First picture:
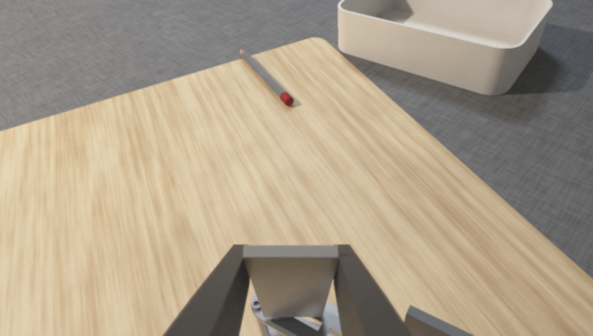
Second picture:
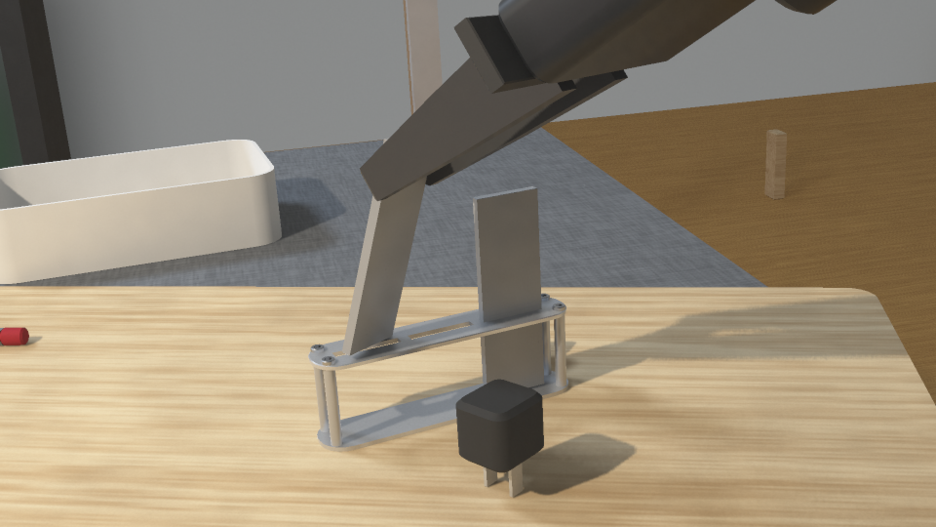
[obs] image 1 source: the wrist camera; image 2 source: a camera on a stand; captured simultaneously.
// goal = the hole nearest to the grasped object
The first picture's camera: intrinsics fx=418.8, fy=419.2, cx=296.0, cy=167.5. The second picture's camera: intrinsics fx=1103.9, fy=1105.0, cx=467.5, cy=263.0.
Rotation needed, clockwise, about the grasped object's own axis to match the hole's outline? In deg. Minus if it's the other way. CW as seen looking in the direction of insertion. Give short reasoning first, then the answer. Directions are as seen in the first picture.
Across its tip, its midline runs from (264, 312) to (322, 312)
Matched to the hole, that would run from (268, 297) to (318, 328)
So it's rolled about 31° counterclockwise
So: 31

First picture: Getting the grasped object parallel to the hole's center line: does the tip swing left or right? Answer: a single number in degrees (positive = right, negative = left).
2

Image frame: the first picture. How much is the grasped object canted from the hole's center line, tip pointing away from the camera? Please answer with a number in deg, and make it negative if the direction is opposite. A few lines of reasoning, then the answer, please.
Tip at (293, 312)
50 mm back along its center line: (292, 287)
If it were straight, that would be at (282, 255)
The difference has a component of 30.0 px toward the camera
At about 2.17 px/mm, that's 30.0 / 2.17 = 13.8 mm
Its top leans asin(13.8 / 50) = 16° that way, so its tip points away from the camera
So: 16
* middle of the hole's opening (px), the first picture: (294, 312)
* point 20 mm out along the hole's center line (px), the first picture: (290, 292)
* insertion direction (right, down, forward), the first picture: [0.09, 0.71, 0.70]
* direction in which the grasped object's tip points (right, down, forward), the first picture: [0.00, 0.50, 0.87]
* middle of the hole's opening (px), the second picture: (367, 347)
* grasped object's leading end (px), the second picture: (367, 344)
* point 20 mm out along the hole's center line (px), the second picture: (363, 302)
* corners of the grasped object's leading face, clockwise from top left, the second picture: (341, 352), (384, 332), (392, 336), (349, 356)
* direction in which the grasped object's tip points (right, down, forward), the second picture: [-0.22, 0.89, 0.40]
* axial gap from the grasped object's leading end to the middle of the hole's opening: 1.9 mm
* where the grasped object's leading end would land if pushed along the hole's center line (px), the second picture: (368, 348)
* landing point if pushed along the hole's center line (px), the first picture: (293, 314)

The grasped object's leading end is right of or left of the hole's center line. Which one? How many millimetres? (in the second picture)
right, 0.3 mm

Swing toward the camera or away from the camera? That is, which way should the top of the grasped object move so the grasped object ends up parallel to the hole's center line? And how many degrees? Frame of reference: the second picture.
away, 6°

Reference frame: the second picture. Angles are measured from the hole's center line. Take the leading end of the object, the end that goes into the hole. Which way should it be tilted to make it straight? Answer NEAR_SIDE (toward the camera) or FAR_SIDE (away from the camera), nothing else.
NEAR_SIDE
